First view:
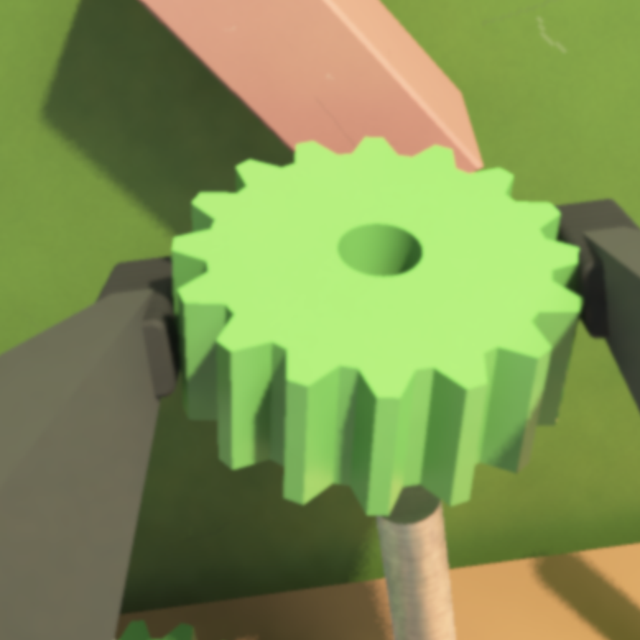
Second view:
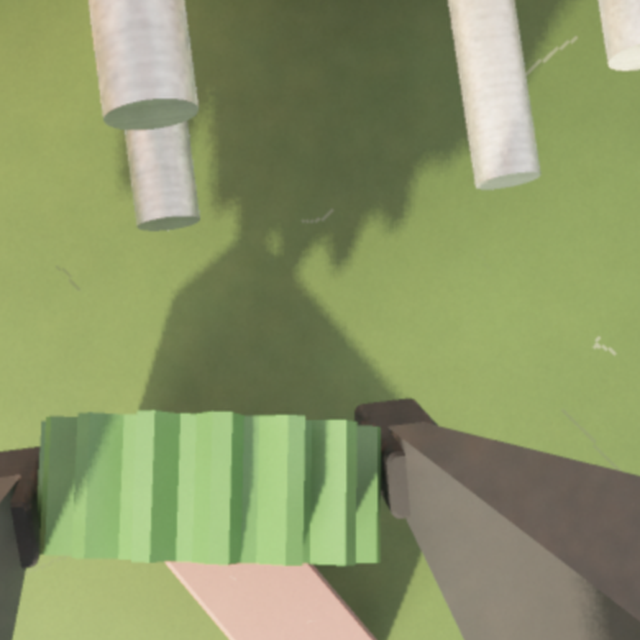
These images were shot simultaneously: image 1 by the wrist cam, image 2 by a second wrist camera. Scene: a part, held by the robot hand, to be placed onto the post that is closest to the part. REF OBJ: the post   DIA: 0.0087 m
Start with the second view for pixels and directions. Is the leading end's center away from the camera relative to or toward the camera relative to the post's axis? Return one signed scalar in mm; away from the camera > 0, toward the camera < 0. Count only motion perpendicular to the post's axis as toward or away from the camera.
-5.5
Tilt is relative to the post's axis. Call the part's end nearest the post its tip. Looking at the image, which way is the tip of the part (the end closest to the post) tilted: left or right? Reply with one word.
right
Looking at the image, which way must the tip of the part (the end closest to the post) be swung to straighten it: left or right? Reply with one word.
left
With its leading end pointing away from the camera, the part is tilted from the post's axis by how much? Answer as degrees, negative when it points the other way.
4
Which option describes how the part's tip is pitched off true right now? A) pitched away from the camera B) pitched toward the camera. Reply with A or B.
A
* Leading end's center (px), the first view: (371, 362)
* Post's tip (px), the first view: (407, 498)
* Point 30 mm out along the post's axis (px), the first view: (384, 319)
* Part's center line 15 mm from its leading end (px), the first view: (379, 260)
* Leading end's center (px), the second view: (211, 427)
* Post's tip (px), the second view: (168, 223)
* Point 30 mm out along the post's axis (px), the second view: (196, 441)
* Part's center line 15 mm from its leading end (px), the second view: (208, 543)
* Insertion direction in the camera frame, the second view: [-0.13, -0.99, 0.06]
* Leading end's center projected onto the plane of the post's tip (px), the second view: (183, 212)
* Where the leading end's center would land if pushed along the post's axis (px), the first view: (394, 533)
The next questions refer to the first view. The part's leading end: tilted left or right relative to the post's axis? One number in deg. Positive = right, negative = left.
-9
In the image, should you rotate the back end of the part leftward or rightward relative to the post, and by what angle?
Leftward, 9°
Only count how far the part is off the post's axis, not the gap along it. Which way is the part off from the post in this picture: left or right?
left
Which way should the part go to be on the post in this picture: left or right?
right
